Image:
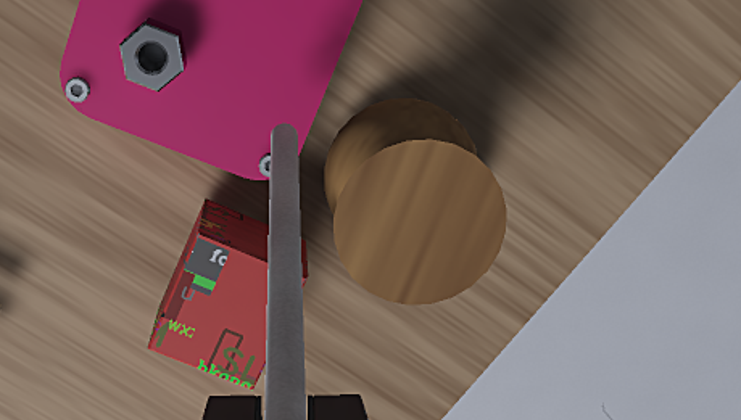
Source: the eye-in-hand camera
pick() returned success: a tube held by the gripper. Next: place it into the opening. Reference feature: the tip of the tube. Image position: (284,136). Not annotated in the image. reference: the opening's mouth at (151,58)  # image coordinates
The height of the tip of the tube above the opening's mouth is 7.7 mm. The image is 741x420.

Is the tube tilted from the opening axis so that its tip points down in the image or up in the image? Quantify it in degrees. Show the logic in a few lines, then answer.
Tip at (284,136)
50 mm back along its center line: (284,243)
If it were straight, that would be at (285,201)
The difference has a component of 43.0 px down in the image
At about 5.26 px/mm, that's 43.0 / 5.26 = 8.2 mm
Its back end leans asin(8.2 / 50) = 9° that way, so its tip points up in the image
=> Up, 9 degrees
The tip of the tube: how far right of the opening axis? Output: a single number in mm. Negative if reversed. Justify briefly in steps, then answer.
Tip at (284,136), opening at (151,58)
Gap along the axis ≈ 7.7 mm
Pushed straight in, it lands at (284,128)
Its miss has a component of 131.0 px right
Scale that way ≈ 4.41 px/mm
Offset = 131.0 / 4.41 = 29.7 mm
=> 29.7
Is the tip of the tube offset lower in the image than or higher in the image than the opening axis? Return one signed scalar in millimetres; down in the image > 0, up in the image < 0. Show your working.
Tip at (284,136), opening at (151,58)
Gap along the axis ≈ 7.7 mm
Pushed straight in, it lands at (284,128)
Its miss has a component of 70.0 px down in the image
Scale that way ≈ 4.45 px/mm
Offset = 70.0 / 4.45 = 15.7 mm
=> 15.7
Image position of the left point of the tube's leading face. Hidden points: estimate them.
(270,135)
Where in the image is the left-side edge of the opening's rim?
(137,58)
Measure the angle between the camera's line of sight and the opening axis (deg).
11 degrees
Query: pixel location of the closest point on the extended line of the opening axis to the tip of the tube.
(147,64)
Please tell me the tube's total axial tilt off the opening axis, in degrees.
9 degrees
